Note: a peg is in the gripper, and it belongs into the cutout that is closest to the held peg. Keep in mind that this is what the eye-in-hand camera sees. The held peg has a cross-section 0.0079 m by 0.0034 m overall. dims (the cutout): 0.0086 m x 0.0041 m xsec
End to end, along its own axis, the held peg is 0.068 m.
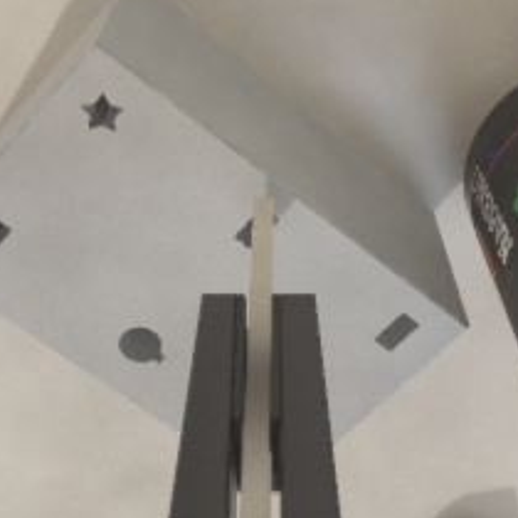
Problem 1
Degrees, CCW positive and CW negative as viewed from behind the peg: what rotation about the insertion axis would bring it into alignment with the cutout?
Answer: -41°
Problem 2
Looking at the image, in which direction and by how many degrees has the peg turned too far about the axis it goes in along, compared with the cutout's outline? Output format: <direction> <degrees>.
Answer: counterclockwise 41
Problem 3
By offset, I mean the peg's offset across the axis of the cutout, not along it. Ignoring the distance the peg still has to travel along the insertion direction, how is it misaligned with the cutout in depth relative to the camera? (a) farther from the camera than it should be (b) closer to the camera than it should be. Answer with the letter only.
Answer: b
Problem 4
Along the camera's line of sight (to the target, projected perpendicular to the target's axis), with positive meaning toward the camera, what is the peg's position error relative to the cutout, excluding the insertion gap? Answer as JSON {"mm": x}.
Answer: {"mm": 3.9}
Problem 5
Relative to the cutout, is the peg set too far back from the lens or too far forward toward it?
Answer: Too far forward toward the lens, 3.9 mm.
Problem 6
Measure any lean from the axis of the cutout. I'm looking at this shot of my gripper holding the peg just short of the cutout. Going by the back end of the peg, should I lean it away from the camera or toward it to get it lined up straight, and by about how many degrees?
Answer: Toward the camera, 3°
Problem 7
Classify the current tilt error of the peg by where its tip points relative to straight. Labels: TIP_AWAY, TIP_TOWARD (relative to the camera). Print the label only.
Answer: TIP_TOWARD
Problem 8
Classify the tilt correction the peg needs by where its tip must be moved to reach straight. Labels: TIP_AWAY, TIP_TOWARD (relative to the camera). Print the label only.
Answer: TIP_AWAY
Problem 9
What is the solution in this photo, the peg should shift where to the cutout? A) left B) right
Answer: A
